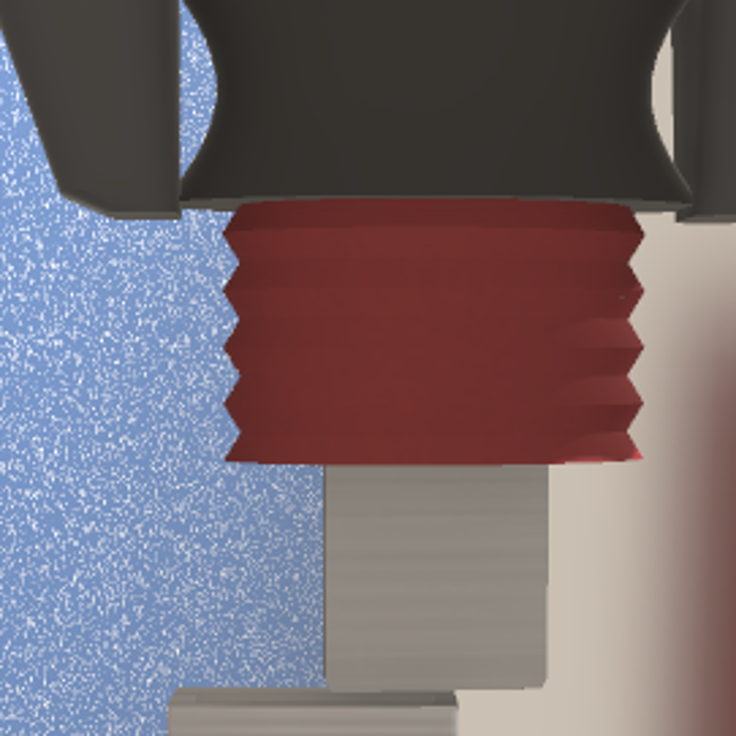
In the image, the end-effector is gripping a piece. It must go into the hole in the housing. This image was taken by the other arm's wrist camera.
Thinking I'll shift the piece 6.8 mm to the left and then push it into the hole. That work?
Not yet. Twist the piece 5° clockwise, as seen from its tail end. Then make that move, and slide it straight in.

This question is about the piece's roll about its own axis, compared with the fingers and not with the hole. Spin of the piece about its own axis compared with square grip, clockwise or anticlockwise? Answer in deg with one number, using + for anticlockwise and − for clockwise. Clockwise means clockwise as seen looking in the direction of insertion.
0

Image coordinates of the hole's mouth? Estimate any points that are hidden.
(313, 696)

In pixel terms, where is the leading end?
(434, 687)

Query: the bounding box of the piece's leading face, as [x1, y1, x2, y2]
[328, 681, 541, 692]

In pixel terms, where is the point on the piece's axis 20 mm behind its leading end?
(435, 332)

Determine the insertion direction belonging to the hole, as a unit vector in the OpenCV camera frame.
[0.00, 1.00, 0.07]

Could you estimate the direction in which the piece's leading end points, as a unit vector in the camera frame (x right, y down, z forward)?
[0.00, 1.00, 0.07]

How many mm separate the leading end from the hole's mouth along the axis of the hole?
0.5 mm

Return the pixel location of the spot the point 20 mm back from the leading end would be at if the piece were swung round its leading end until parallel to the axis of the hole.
(435, 332)

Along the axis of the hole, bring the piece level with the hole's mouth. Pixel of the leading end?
(434, 696)
